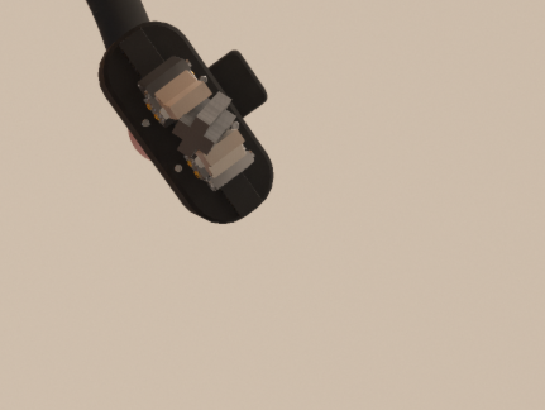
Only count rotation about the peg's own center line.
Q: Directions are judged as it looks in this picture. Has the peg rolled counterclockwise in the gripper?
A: yes

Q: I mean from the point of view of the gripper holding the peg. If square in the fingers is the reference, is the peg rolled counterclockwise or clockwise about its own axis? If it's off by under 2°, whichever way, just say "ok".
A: clockwise
